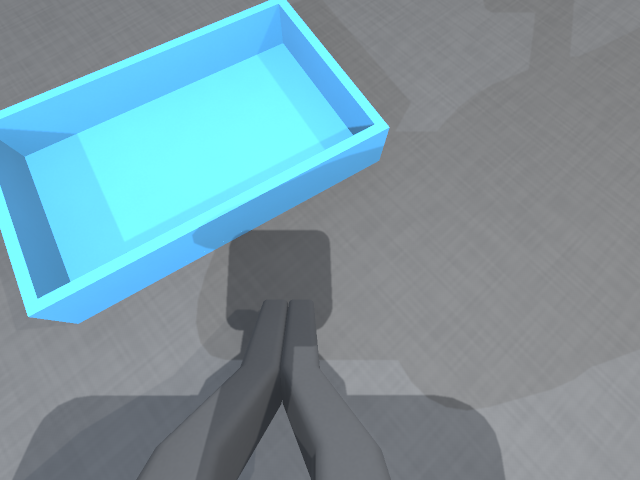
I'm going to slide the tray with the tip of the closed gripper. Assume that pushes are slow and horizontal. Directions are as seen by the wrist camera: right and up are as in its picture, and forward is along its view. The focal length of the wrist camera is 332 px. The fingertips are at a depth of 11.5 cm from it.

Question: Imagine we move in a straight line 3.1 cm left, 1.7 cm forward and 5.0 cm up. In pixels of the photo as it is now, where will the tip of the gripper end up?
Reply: (215, 183)

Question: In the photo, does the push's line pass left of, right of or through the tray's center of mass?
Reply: Through it

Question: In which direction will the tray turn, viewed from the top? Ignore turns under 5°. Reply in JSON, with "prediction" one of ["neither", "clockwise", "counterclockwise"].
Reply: {"prediction": "neither"}

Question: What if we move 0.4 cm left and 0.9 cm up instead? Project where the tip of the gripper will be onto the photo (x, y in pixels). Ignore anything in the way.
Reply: (278, 293)

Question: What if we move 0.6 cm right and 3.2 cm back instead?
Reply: (302, 349)
